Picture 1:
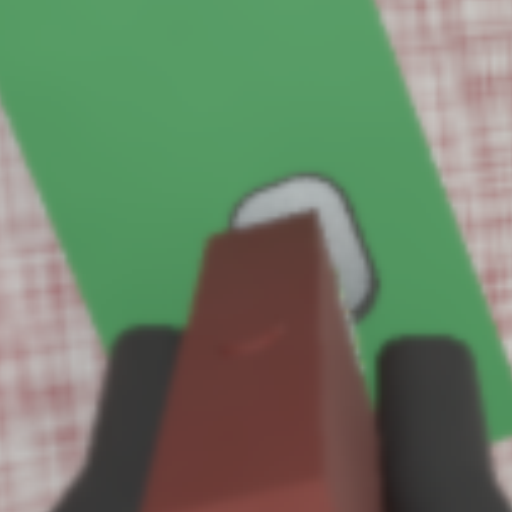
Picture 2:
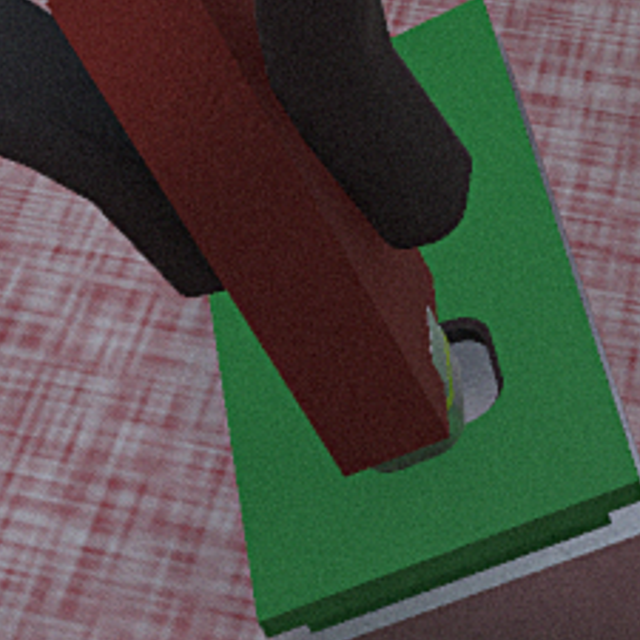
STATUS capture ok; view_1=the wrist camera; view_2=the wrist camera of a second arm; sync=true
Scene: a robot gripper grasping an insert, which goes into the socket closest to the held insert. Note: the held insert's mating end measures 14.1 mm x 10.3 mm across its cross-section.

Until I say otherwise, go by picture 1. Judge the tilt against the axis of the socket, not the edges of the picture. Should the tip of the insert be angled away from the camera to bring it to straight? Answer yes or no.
yes

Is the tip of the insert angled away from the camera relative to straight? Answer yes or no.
no

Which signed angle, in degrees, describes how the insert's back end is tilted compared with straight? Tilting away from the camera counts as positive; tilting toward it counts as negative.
+2°

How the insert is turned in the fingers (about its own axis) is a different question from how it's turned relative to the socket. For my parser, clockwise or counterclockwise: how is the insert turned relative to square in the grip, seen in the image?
counterclockwise

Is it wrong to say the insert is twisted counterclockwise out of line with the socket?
Yes

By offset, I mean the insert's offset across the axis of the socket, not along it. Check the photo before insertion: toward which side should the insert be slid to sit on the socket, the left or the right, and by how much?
The right, 1.8 mm

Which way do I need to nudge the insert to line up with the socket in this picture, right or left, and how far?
Right, 1.8 mm

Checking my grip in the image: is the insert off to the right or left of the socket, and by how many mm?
Left, 1.8 mm

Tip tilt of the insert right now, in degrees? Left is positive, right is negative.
-4°

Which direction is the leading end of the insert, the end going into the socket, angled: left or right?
right

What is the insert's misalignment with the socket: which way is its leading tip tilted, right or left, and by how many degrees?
Right, 4 degrees

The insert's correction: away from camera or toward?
Toward the camera.

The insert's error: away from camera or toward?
Away from the camera.

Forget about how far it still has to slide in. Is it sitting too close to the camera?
No
